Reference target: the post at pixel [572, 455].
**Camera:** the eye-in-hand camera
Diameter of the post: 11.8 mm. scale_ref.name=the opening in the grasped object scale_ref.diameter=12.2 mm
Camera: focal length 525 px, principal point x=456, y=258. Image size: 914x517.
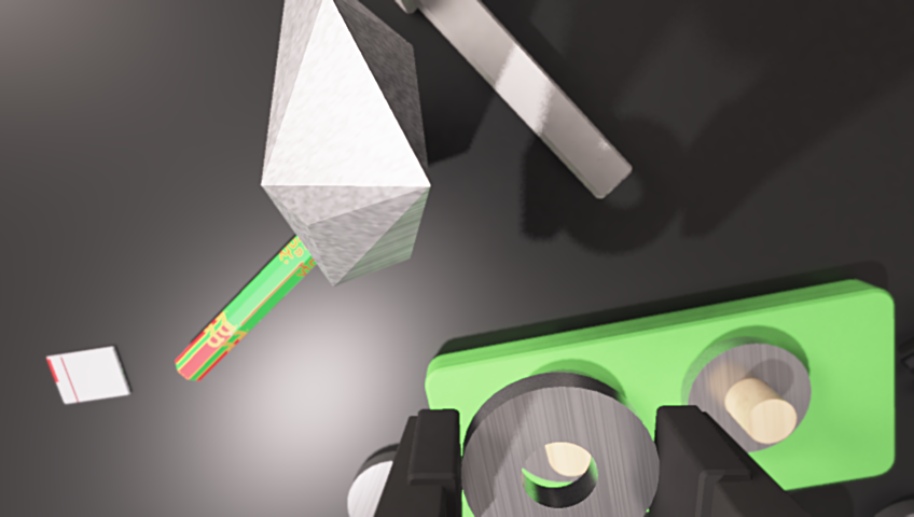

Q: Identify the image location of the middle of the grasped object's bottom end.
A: x=554, y=456

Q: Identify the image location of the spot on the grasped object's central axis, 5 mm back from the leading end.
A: x=559, y=475

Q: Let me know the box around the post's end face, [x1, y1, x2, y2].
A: [548, 434, 596, 475]

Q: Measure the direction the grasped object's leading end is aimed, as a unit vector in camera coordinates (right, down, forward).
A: [0.02, -0.25, 0.97]

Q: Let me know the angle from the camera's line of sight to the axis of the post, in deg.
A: 36.4°

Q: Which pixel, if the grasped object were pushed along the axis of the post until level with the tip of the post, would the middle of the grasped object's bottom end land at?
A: x=529, y=362

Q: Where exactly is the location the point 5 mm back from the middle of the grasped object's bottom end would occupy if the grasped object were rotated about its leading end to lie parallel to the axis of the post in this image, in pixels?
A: x=559, y=475

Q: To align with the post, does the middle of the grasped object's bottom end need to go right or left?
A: Right

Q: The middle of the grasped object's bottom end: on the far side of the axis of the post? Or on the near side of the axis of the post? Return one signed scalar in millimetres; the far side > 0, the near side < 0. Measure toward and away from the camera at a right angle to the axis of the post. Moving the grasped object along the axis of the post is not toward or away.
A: -27.0

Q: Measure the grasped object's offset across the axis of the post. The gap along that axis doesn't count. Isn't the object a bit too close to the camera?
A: Yes
